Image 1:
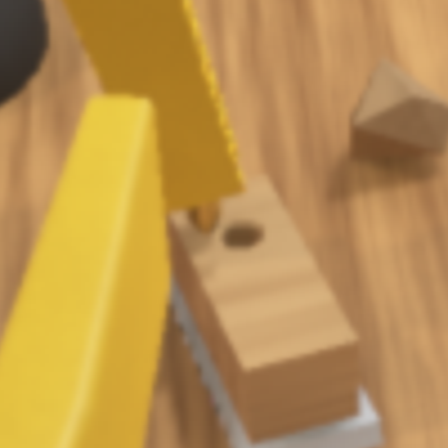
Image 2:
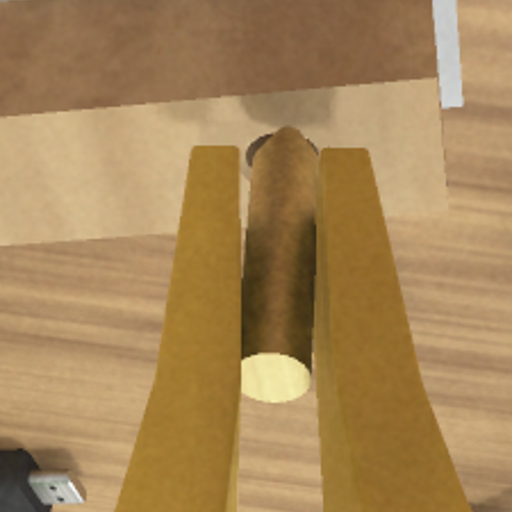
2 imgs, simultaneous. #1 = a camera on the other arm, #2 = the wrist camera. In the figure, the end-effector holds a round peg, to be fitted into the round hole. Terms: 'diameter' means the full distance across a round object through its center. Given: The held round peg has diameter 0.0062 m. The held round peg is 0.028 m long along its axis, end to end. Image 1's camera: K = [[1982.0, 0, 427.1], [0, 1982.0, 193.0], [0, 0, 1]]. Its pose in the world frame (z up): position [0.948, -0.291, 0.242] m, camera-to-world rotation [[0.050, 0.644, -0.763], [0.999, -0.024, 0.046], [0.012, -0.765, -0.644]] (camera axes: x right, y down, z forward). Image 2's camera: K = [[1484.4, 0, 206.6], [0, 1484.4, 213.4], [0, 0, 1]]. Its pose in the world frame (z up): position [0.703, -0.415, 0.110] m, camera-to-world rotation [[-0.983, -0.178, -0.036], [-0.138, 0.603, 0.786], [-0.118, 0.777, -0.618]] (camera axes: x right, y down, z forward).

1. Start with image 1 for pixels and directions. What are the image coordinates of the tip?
(207, 229)
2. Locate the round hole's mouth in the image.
(240, 234)
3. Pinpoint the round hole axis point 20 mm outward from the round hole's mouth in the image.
(231, 138)
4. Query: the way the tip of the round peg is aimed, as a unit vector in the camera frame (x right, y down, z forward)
[0.10, 0.77, 0.63]
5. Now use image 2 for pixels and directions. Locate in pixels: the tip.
(288, 137)
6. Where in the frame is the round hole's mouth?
(282, 162)
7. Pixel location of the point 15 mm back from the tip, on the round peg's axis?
(280, 255)
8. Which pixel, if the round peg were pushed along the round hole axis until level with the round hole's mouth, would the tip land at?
(288, 124)
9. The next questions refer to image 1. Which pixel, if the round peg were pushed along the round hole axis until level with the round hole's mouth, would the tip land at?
(208, 236)
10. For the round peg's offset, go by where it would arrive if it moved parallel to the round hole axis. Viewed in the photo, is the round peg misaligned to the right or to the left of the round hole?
Left
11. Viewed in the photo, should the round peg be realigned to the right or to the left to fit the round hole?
Right
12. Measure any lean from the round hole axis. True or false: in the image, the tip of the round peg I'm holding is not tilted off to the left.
True
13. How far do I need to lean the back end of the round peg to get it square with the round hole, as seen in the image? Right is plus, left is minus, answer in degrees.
5°
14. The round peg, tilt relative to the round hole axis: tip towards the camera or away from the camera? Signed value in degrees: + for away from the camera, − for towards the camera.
2
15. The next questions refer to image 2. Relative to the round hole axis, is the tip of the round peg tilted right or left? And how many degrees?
2 degrees right
